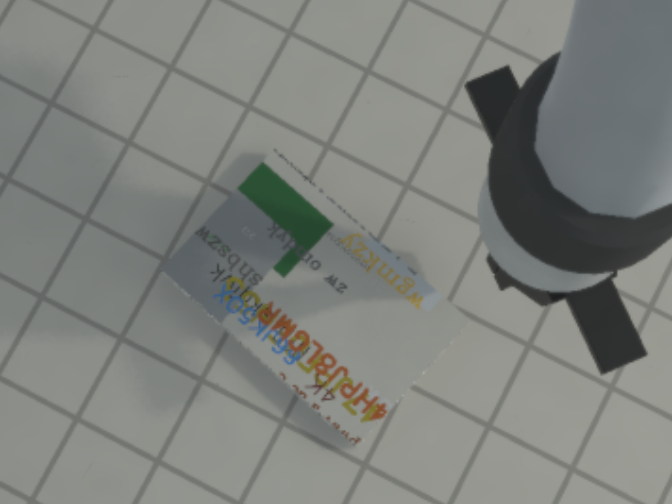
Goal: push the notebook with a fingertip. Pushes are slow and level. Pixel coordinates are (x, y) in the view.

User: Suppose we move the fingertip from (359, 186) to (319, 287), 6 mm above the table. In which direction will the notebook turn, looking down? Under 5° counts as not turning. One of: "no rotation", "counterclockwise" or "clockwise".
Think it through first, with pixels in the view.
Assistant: In the view, it goes mostly down.
The center of mass is at (314, 296).
The push's line passes through the center of mass.
Pushing down, through the center of mass, slides it with almost no turn.
Answer: no rotation
